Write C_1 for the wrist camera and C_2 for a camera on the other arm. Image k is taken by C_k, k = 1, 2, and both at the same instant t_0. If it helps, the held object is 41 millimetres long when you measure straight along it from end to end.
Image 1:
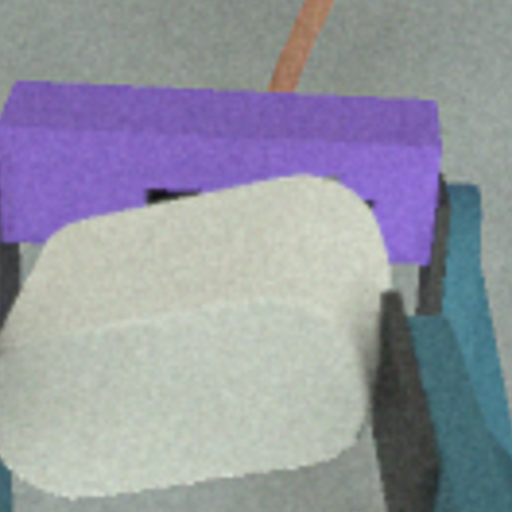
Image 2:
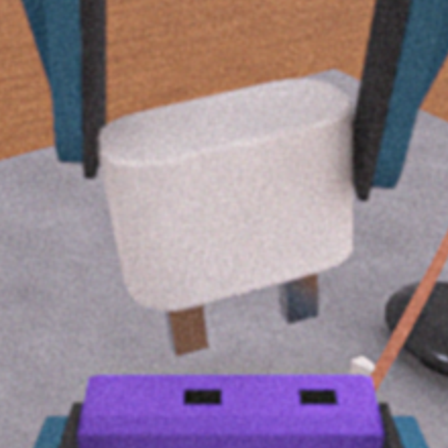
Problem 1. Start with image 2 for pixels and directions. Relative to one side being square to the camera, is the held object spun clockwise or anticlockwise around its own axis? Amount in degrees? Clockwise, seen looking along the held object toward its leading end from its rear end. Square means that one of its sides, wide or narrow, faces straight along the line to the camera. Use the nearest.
Anticlockwise, 17°

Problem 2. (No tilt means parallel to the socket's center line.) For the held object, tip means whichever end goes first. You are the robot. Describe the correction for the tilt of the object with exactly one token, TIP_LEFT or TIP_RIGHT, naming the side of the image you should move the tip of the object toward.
TIP_LEFT

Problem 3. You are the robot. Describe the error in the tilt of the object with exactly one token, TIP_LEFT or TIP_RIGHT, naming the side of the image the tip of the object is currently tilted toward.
TIP_RIGHT

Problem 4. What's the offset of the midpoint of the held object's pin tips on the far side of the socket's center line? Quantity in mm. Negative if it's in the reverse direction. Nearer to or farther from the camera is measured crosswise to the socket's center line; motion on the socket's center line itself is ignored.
6

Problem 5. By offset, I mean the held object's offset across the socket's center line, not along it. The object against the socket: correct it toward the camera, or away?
toward the camera

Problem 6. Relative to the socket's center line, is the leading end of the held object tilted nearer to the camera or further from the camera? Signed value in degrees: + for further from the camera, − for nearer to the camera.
1

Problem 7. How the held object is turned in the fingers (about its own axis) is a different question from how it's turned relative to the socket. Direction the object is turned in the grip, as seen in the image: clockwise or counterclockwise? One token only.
counterclockwise

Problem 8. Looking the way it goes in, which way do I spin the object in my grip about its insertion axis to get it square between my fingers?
Clockwise

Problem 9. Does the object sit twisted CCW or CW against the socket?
It sits twisted 19° CCW.

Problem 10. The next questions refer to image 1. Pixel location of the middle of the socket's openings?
(257, 211)

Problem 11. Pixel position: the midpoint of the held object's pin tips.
(231, 210)

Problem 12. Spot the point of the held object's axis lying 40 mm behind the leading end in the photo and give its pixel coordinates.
(168, 398)

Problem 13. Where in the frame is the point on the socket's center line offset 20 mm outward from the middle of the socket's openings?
(250, 290)

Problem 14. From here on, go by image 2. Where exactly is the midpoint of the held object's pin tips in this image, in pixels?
(245, 332)

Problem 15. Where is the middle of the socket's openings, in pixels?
(260, 396)

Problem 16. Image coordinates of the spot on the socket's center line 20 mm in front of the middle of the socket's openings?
(263, 308)

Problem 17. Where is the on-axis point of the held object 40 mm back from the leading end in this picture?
(224, 124)

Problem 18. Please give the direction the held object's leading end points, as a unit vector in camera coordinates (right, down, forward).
[0.10, 0.75, 0.65]

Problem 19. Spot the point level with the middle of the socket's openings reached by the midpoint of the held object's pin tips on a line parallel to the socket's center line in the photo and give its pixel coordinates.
(244, 378)

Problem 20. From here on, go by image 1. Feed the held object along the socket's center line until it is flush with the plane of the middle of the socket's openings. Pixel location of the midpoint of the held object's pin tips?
(236, 170)

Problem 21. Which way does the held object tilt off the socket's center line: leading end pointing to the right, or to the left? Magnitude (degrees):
Right, 5°

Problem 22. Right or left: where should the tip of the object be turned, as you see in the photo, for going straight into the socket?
left
